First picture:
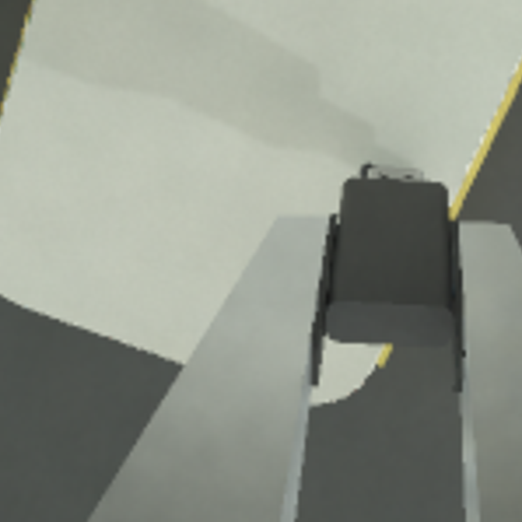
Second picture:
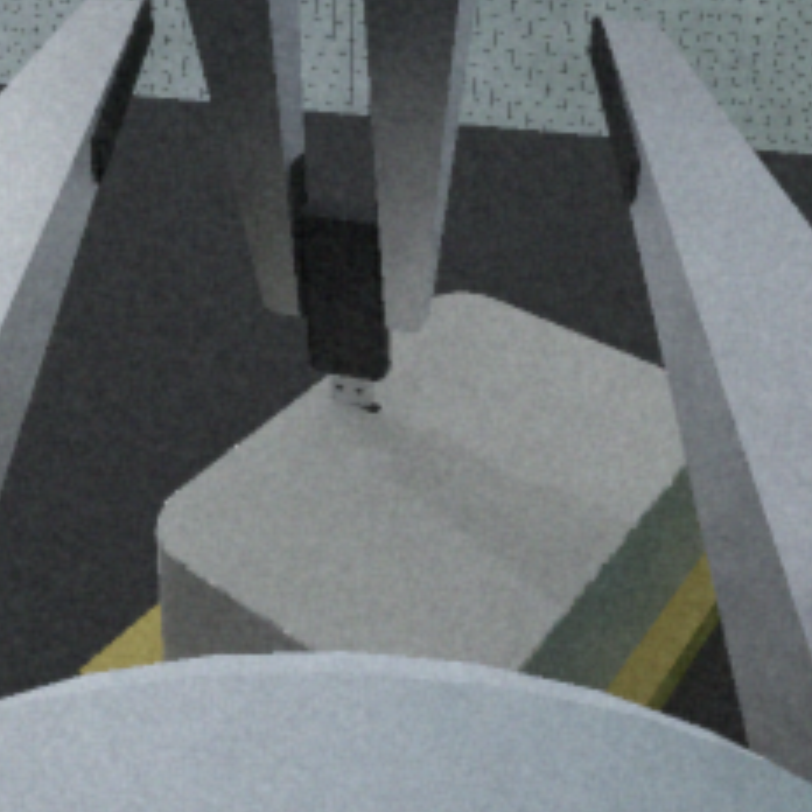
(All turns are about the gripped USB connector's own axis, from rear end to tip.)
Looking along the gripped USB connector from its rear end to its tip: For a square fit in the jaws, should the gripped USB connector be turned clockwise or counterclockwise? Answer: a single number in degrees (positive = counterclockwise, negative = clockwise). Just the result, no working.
+1

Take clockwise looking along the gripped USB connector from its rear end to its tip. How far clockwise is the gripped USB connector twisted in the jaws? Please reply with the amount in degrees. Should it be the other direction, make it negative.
+1
